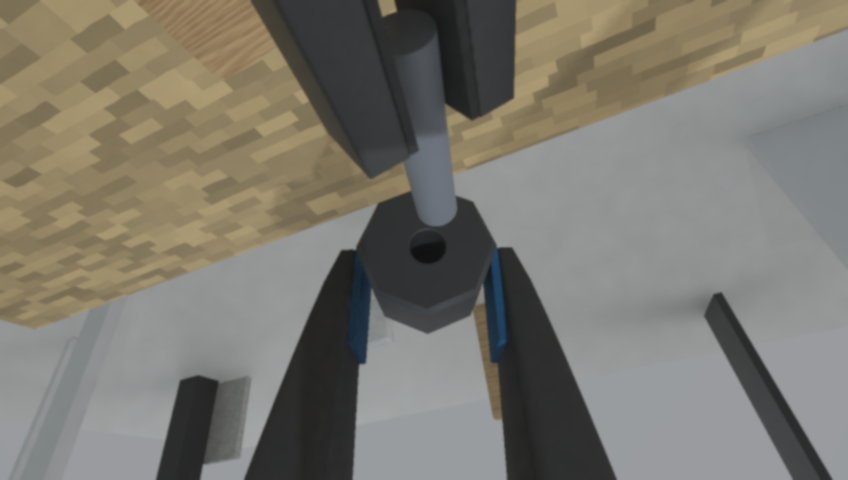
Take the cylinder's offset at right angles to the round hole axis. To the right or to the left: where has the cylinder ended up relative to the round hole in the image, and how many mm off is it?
To the right, 2.0 mm

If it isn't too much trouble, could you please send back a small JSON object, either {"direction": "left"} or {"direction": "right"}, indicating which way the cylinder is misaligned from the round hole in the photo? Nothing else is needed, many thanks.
{"direction": "right"}

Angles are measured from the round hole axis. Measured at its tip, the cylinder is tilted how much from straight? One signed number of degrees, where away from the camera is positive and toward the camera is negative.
-3°

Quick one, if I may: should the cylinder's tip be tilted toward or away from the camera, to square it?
Away

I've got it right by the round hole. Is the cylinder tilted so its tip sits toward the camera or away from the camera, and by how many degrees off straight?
Tip toward the camera, 3°

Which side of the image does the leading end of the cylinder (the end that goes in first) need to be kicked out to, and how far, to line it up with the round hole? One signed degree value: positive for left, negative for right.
7°

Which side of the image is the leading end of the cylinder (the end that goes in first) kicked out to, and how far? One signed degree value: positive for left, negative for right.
-7°

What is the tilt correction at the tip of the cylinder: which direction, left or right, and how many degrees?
Left, 7°
